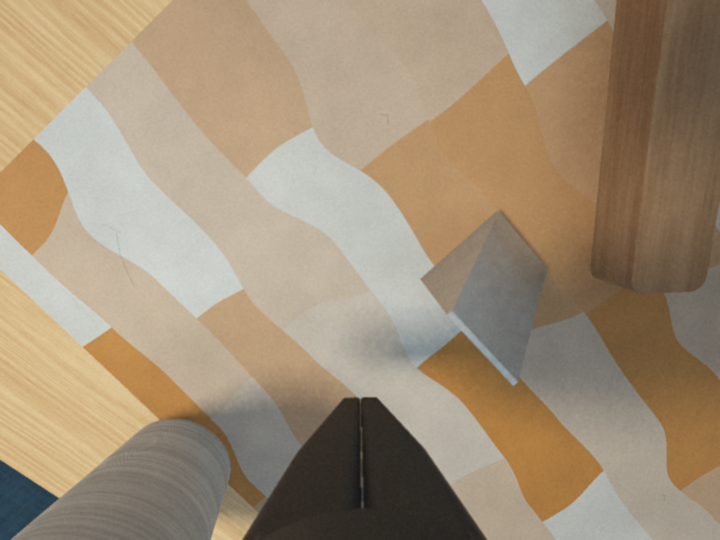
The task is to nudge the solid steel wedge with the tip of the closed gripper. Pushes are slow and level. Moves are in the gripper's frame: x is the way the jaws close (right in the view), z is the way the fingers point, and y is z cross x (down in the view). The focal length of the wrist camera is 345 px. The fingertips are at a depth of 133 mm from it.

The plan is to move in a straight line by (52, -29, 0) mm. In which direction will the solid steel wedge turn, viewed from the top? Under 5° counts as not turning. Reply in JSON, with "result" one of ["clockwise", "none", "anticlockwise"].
{"result": "anticlockwise"}

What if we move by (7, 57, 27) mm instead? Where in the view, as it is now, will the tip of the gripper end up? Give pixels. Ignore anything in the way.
(374, 471)

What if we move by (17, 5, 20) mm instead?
(398, 383)
